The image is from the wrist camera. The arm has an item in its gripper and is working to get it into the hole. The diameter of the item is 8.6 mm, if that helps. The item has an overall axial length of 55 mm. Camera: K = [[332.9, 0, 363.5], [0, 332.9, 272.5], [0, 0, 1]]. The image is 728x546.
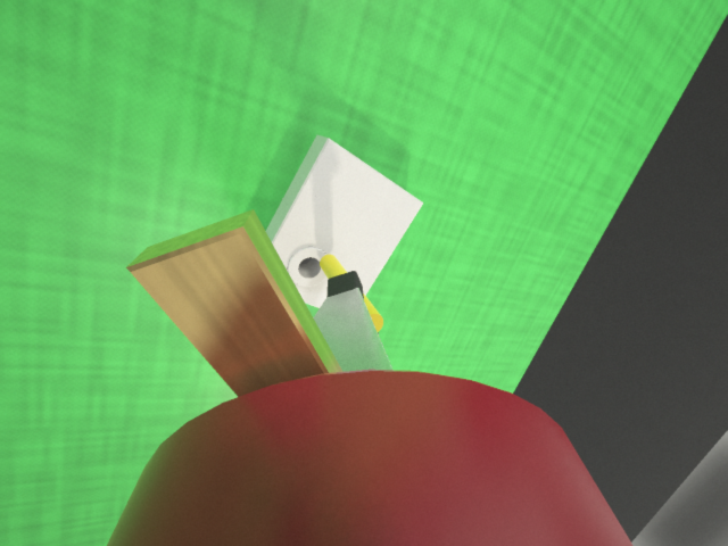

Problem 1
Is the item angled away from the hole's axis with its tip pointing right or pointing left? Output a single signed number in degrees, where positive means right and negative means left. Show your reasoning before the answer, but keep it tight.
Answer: Tip at [328, 262]
10 mm back along its center line: [334, 271]
If it were straight, that would be at [334, 271]
The difference has a component of 0.0 px right
At about 2.17 px/mm, that's 0.0 / 2.17 = 0.0 mm
Its rear end leans asin(0.0 / 10) = 0° that way
Answer: 0

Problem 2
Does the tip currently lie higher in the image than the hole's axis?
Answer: yes

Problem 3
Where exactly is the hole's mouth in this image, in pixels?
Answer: [309, 267]

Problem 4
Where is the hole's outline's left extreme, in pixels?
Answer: [298, 269]

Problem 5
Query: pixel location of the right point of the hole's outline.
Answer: [320, 266]

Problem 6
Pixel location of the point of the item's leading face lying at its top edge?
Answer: [328, 254]

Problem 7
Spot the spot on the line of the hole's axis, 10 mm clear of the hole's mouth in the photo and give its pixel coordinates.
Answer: [314, 276]

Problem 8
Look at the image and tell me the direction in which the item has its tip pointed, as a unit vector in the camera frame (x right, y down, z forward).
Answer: [-0.36, -0.41, 0.84]

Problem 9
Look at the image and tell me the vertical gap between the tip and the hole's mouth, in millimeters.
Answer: 3.6 mm

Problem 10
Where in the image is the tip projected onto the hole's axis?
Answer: [311, 271]

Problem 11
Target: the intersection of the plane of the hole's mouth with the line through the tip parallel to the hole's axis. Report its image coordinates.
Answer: [326, 259]
